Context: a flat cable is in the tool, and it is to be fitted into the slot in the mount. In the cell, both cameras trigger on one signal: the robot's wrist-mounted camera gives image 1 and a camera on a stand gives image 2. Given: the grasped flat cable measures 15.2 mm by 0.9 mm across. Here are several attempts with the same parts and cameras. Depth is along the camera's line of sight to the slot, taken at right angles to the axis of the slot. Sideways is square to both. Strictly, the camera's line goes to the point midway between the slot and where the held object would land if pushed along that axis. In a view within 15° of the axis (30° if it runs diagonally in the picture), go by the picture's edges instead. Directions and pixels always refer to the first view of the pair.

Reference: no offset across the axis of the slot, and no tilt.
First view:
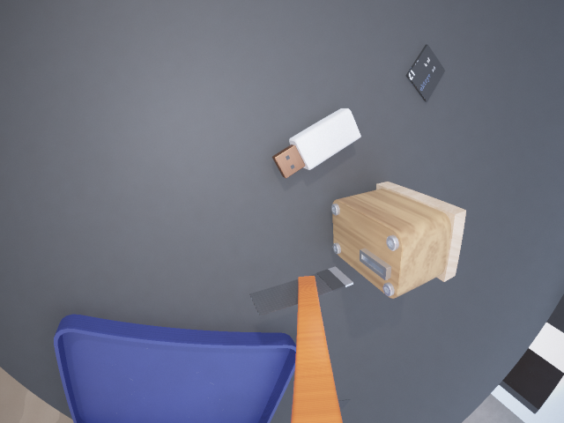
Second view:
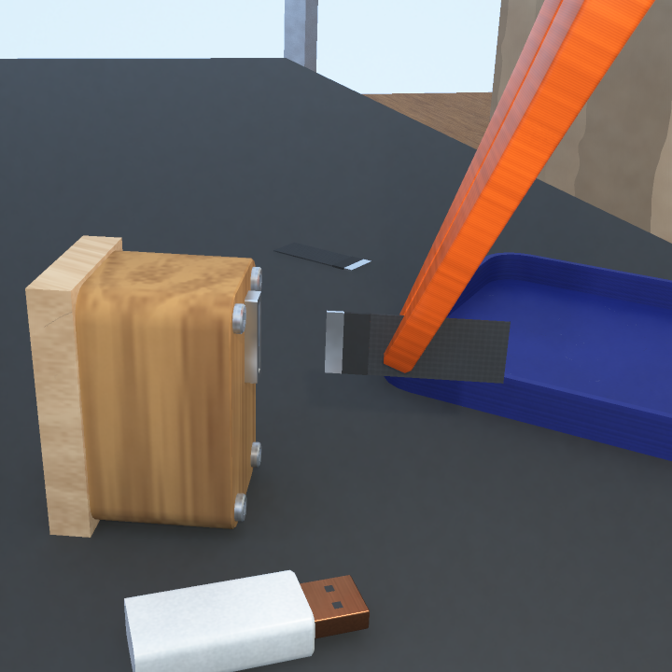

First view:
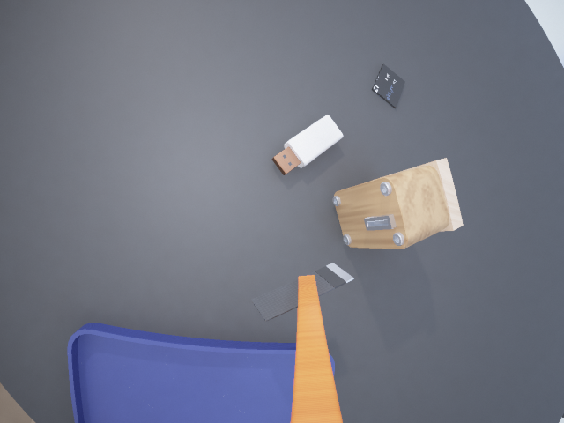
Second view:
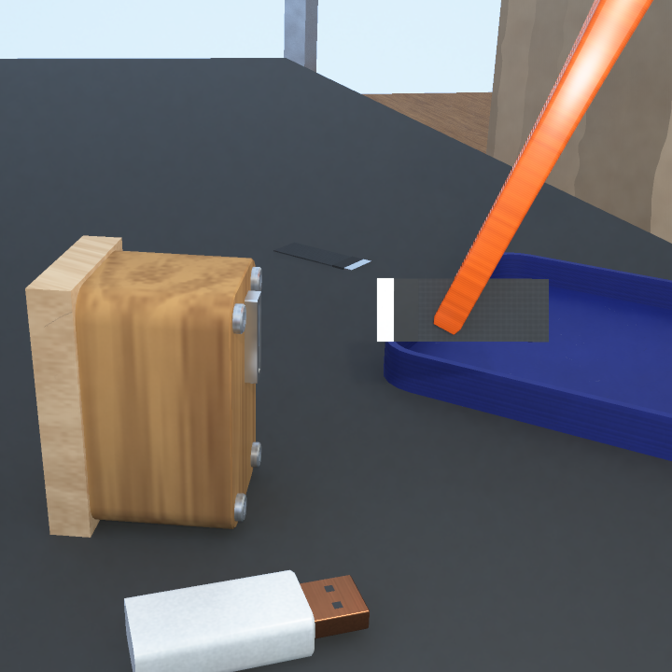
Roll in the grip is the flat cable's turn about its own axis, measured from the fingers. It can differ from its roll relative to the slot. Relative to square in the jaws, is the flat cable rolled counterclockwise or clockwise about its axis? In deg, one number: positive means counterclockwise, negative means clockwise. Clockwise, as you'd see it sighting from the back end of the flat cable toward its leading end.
-0.8

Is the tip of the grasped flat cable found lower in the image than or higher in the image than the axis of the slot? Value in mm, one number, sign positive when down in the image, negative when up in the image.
14.6

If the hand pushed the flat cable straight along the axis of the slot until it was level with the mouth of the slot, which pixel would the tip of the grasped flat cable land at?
[387, 251]

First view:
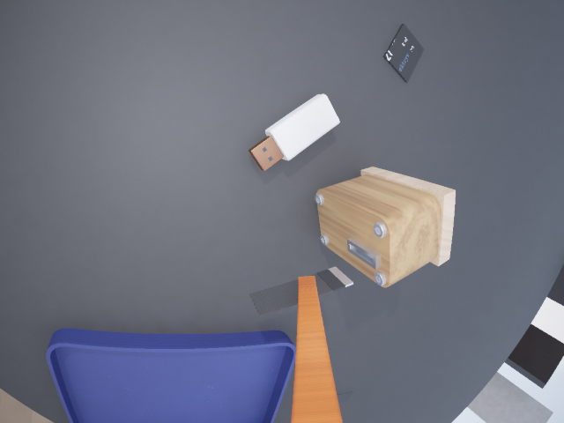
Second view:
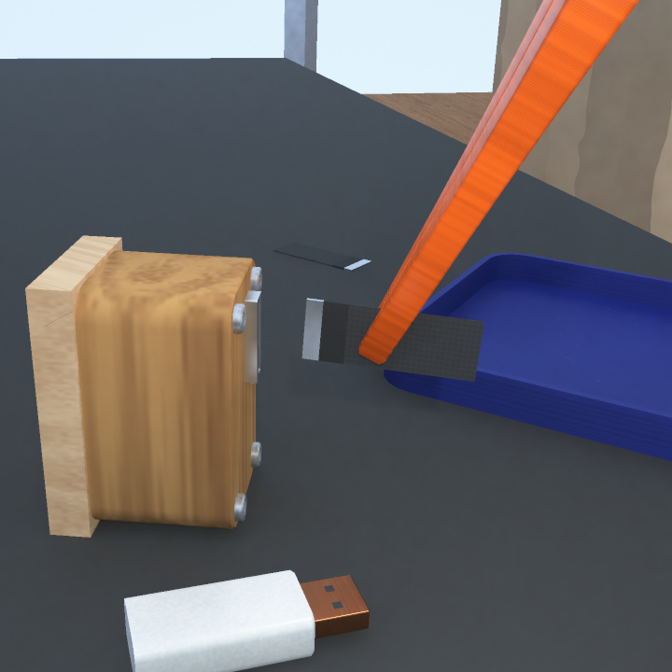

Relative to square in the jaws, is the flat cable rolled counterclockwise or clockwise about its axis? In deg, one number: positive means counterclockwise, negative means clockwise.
0.0

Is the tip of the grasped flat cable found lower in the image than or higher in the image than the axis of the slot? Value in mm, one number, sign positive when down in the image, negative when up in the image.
5.3

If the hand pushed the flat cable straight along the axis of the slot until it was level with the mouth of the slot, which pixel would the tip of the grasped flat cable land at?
[361, 266]

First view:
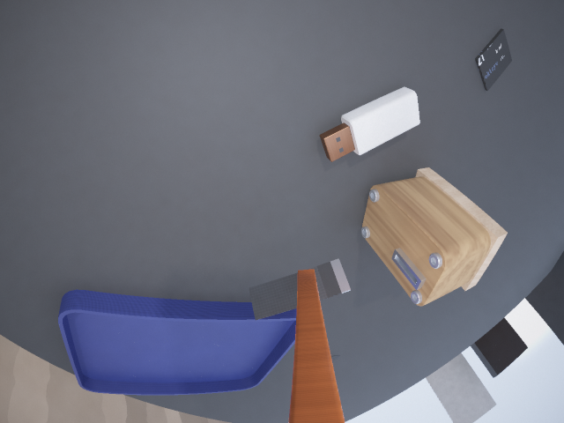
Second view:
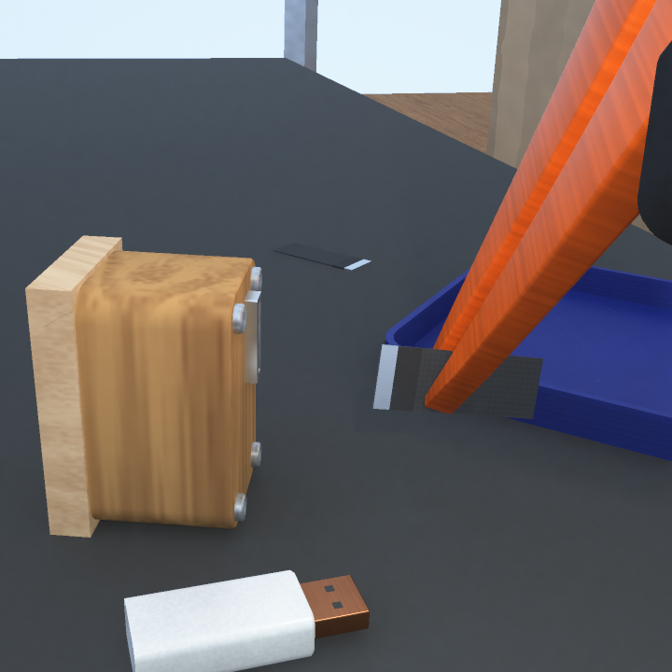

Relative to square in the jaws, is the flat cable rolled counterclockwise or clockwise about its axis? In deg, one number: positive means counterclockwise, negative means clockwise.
-32.1

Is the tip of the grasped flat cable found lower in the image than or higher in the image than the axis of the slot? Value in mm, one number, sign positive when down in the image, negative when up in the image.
-6.7

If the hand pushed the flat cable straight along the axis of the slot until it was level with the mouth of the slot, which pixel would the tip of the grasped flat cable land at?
[396, 257]

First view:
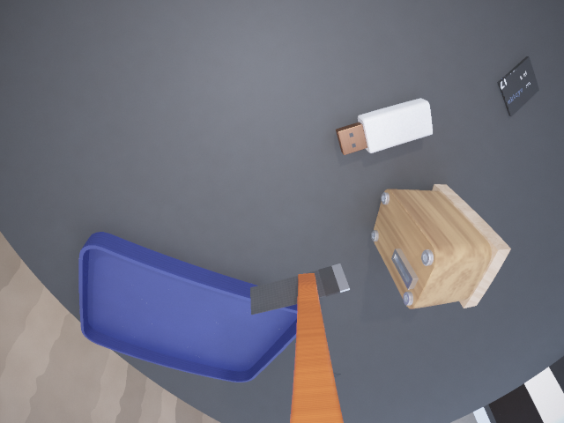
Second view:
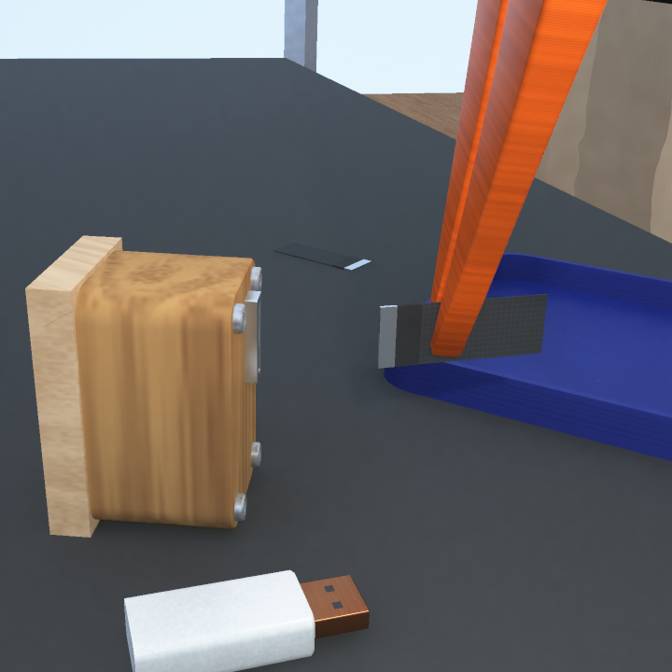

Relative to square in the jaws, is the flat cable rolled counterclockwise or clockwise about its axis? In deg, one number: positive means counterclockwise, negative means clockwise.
-11.8

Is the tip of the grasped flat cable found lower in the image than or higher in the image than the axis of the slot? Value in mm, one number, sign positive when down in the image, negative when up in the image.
1.7

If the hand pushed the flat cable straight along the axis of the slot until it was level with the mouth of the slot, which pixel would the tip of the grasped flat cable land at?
[401, 272]
